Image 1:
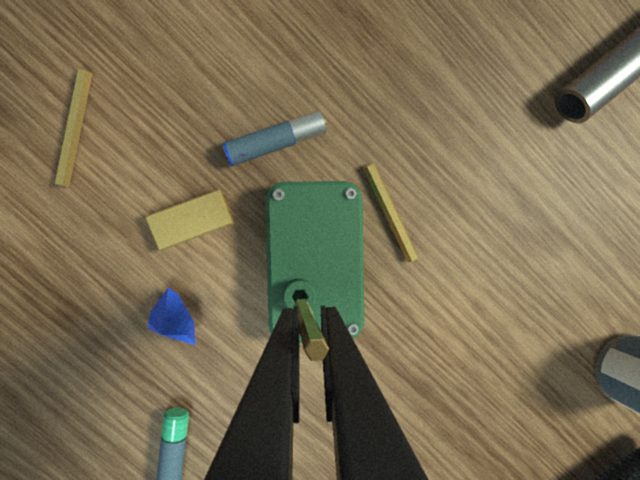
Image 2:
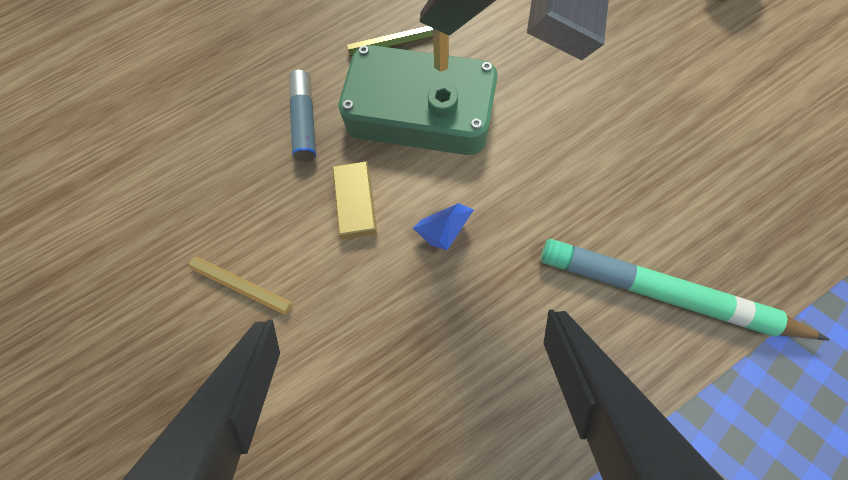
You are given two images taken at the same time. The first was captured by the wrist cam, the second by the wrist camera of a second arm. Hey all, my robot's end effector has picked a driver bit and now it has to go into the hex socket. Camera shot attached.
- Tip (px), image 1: x=301, y=306
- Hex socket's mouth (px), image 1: x=299, y=297
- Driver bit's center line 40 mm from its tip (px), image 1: x=313, y=339
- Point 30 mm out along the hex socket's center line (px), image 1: x=305, y=315
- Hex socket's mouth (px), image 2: x=442, y=95
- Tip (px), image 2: x=441, y=66
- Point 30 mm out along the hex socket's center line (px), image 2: x=442, y=43
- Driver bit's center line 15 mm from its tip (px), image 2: x=441, y=36
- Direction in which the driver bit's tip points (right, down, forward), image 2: [0.04, 0.33, 0.94]
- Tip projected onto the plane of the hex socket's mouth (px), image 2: x=441, y=96
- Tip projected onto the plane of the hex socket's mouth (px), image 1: x=298, y=296

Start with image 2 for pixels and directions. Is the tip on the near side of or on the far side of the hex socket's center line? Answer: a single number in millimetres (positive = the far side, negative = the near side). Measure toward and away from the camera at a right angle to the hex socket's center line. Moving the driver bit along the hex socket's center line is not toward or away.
0
